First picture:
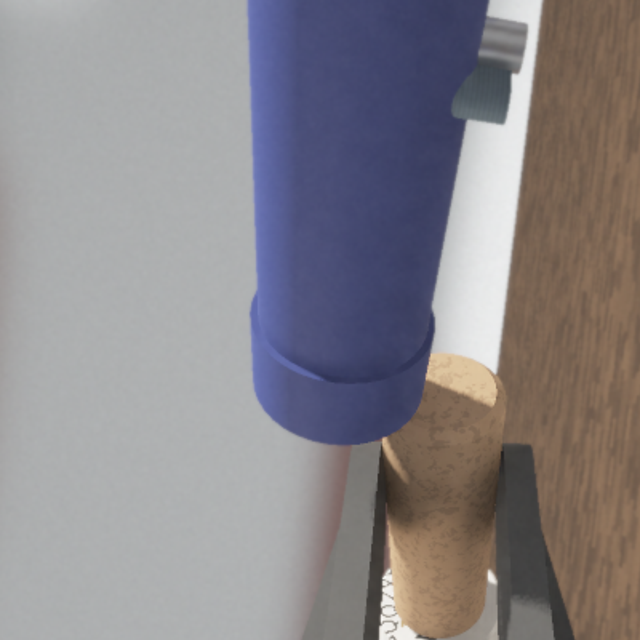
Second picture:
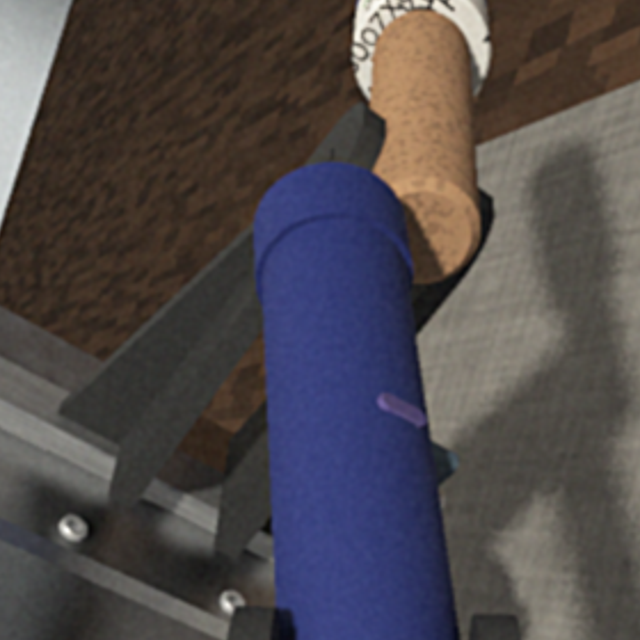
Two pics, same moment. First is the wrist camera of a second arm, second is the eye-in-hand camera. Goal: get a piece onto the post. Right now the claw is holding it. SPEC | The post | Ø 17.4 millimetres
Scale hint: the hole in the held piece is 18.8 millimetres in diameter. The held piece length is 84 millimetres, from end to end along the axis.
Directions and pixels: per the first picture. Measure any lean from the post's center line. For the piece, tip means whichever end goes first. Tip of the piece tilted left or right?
Left
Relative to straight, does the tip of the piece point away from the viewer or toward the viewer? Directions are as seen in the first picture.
away
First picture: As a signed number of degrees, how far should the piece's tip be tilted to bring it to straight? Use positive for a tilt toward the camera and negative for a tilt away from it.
+2°
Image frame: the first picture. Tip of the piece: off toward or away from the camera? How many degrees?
Away, 2°
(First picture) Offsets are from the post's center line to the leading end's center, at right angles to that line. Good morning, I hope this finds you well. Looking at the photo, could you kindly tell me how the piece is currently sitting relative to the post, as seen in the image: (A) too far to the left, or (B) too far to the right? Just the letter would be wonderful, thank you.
A
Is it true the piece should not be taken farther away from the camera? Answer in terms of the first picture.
No
